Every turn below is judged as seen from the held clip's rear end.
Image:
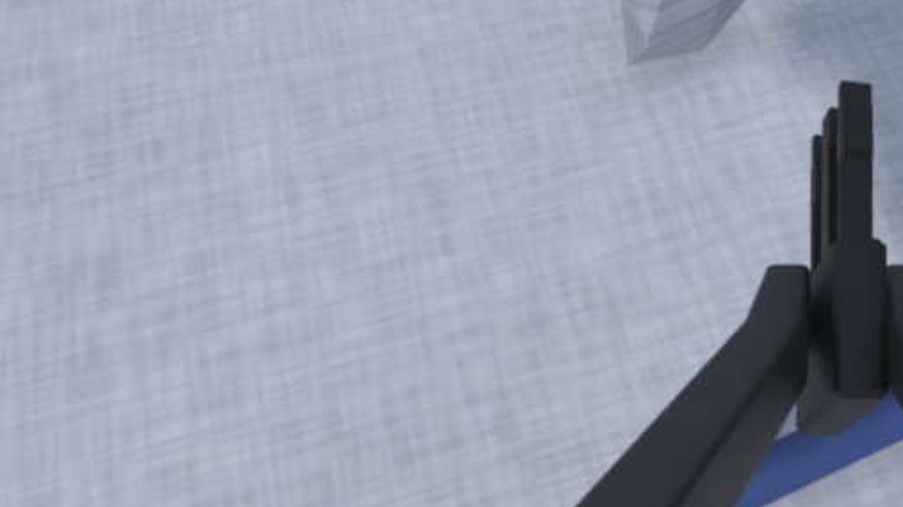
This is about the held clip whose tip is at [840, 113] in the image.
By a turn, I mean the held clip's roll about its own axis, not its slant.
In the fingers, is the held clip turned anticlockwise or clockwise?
clockwise

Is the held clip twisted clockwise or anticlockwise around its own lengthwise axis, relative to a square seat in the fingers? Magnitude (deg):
clockwise, 14 degrees
